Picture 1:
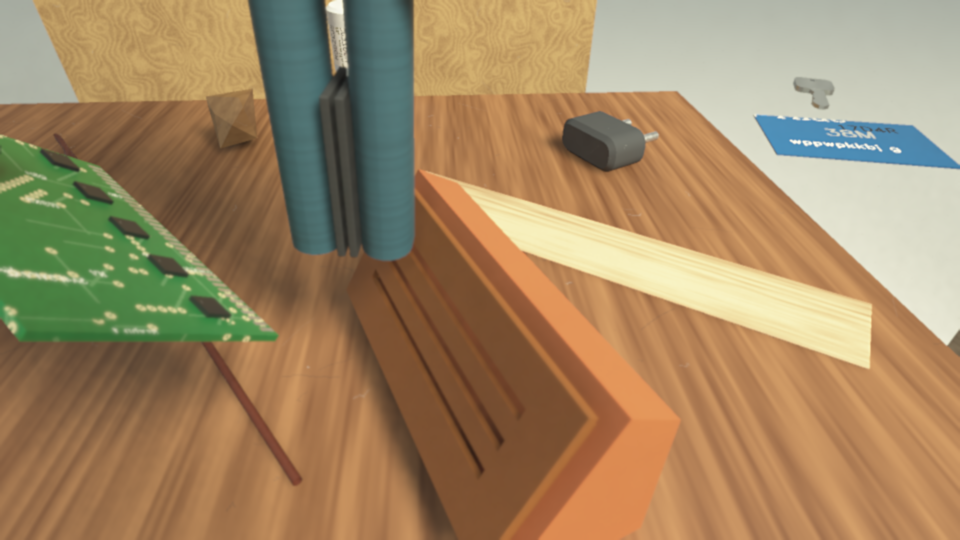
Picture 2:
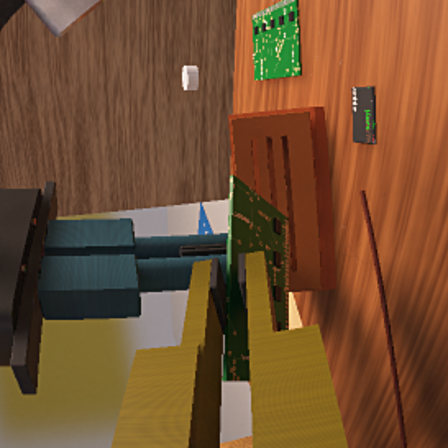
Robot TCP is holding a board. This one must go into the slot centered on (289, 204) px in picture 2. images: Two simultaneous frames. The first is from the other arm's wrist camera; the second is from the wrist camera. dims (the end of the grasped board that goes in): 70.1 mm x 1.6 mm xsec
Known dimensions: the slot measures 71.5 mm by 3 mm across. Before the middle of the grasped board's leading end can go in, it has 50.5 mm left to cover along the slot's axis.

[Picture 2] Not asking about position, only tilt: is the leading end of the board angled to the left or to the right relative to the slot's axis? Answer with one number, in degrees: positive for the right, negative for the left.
19
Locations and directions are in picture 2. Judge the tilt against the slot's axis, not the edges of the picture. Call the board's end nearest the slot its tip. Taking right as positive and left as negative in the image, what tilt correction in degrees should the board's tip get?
-19°
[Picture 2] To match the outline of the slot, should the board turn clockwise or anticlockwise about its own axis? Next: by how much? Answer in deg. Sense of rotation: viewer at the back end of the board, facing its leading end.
5 deg clockwise
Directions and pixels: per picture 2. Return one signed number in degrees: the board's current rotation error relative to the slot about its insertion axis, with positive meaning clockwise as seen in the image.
-5
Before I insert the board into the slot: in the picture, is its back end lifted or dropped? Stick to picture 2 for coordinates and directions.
Lifted
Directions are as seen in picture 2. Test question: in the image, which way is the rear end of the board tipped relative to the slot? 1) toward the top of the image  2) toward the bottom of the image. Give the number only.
1
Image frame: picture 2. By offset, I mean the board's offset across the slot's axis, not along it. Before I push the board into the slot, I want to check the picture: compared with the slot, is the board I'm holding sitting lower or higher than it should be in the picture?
lower
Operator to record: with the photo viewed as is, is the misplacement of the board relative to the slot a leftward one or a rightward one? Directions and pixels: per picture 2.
Rightward
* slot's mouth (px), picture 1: (417,354)
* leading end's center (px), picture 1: (179,246)
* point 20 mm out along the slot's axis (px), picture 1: (340,346)
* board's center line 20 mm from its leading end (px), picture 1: (94,228)
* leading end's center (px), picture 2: (287,296)
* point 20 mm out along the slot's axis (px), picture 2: (286,210)
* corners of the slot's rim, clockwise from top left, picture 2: (281,136), (287,135), (297,270), (291,271)
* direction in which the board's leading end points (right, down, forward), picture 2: [0.50, 0.43, 0.75]
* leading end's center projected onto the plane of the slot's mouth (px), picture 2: (296,265)
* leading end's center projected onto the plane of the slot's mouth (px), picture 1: (375,282)
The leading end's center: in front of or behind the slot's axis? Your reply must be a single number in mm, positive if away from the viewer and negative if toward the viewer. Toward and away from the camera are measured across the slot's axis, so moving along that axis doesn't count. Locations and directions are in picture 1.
28
